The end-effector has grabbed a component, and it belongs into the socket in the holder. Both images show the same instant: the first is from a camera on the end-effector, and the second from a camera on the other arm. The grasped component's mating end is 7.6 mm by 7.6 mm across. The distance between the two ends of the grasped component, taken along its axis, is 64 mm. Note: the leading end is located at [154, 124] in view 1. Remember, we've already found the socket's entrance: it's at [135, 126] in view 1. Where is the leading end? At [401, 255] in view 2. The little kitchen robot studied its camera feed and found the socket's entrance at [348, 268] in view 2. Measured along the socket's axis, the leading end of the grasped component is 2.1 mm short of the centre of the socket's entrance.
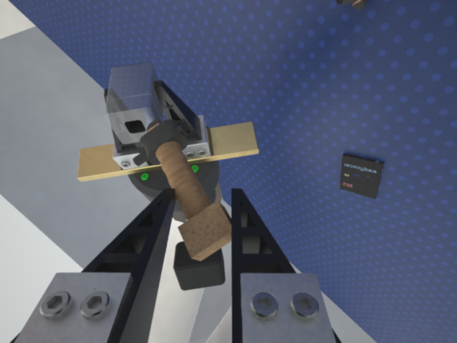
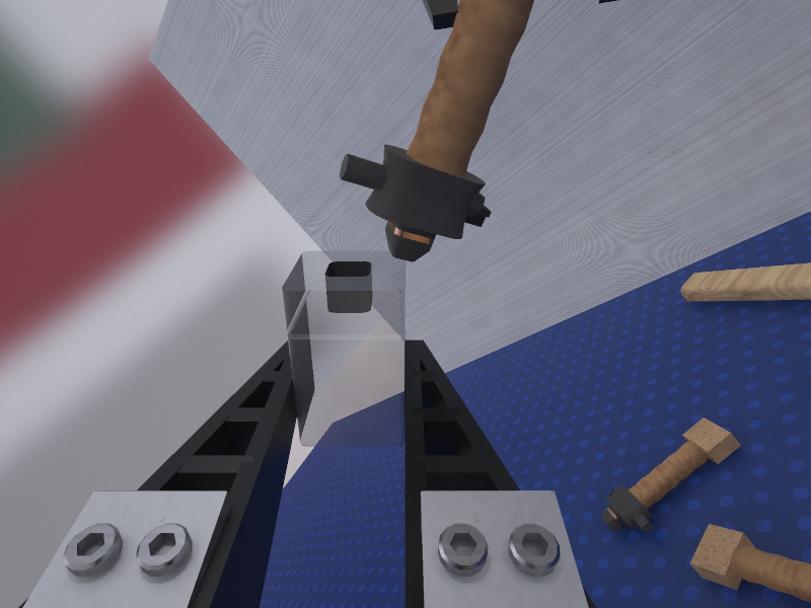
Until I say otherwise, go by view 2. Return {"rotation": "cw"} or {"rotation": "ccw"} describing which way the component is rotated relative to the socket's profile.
{"rotation": "ccw"}
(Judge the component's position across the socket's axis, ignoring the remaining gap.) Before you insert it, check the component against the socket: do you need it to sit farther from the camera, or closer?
Closer
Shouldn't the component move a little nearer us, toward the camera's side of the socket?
Yes
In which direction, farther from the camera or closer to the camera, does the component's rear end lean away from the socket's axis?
closer
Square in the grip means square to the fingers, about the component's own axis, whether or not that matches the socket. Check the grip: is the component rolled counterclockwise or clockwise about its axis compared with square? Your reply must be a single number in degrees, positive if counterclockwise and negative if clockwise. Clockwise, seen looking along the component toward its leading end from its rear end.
+21
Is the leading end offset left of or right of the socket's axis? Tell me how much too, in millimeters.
9.7 mm right
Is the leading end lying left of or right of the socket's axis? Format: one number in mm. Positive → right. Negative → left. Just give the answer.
+9.7
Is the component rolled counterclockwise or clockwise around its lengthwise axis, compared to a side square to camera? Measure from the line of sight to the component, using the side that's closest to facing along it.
counterclockwise
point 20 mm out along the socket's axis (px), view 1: [132, 161]
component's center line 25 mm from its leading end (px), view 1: [174, 163]
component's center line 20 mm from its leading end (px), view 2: [441, 148]
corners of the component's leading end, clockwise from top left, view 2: [387, 247], [409, 252], [415, 262], [393, 257]
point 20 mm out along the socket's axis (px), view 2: [342, 155]
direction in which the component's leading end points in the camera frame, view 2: [-0.34, 0.84, 0.42]
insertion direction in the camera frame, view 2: [0.00, 0.90, 0.43]
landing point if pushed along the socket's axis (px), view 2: [401, 265]
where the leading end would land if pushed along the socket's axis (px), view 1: [154, 121]
